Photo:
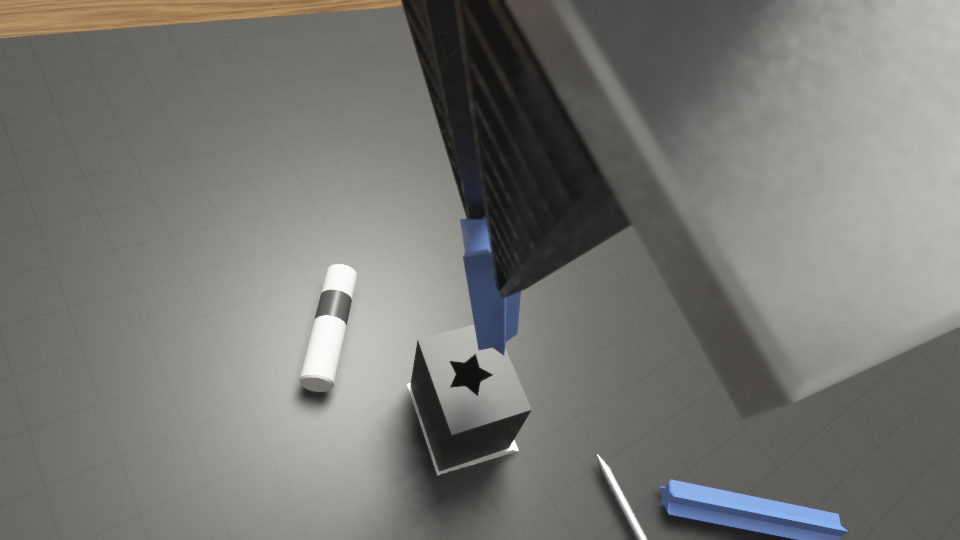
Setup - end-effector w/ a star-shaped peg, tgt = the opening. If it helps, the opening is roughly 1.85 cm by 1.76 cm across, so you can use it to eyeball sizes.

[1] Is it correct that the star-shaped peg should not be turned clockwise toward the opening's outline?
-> No
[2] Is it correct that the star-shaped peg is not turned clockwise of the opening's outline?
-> Yes
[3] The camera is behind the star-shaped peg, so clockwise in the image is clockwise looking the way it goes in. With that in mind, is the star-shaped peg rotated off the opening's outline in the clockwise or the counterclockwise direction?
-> It's rotated off in the counterclockwise direction.
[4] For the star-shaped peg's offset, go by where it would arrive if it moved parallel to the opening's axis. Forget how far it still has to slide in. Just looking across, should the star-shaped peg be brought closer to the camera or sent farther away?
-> closer
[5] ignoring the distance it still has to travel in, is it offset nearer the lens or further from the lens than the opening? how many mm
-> further from the lens, 3.1 mm
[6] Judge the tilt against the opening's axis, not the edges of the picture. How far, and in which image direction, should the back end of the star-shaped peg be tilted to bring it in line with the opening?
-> 6° to the right
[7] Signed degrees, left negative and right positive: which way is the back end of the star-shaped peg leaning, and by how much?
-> -6°
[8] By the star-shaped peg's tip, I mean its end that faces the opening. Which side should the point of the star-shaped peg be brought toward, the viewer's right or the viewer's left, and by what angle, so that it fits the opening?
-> The viewer's left, 6°
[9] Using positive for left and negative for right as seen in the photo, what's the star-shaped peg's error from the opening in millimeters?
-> -4.5 mm
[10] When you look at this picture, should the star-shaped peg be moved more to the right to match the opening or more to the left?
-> left
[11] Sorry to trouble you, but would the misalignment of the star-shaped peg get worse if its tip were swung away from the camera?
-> Yes
